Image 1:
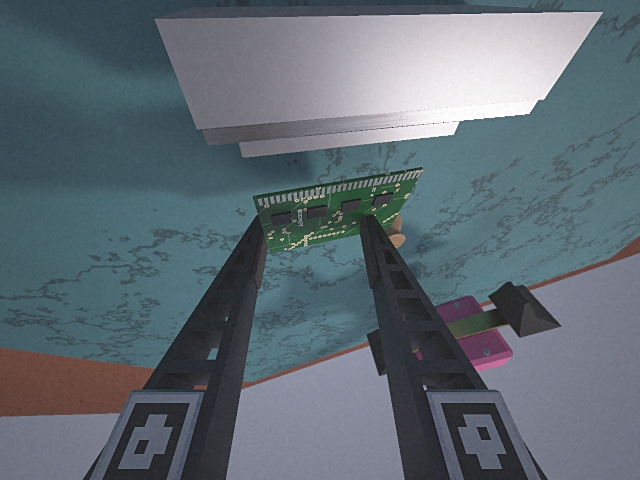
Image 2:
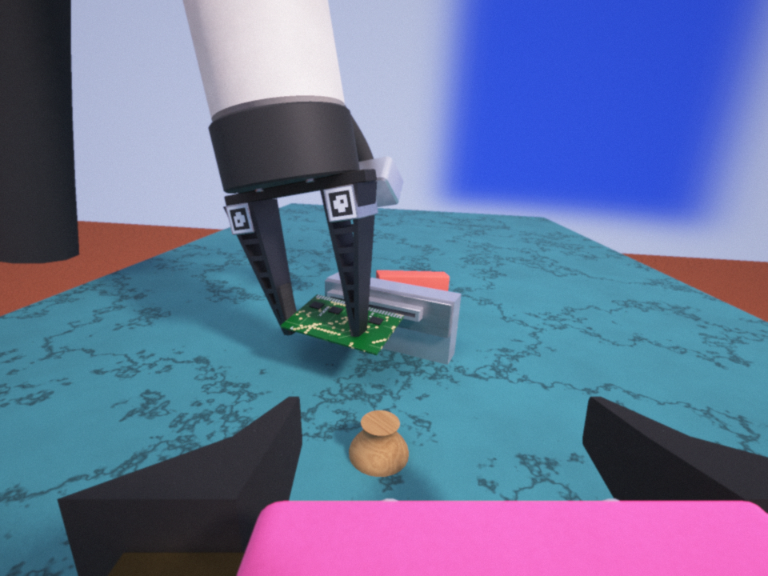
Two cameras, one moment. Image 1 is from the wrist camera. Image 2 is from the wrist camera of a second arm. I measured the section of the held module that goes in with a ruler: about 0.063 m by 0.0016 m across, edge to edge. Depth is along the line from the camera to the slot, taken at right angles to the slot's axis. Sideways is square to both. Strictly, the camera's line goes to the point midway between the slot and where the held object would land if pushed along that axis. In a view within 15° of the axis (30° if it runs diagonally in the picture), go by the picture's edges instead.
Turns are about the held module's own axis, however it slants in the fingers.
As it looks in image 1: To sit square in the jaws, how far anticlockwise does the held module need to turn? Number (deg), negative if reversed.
-14.8
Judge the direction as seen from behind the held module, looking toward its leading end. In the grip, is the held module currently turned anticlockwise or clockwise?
clockwise
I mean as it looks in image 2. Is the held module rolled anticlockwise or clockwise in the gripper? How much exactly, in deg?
clockwise, 14.8°
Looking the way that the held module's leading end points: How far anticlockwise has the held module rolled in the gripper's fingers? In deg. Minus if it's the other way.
-14.8
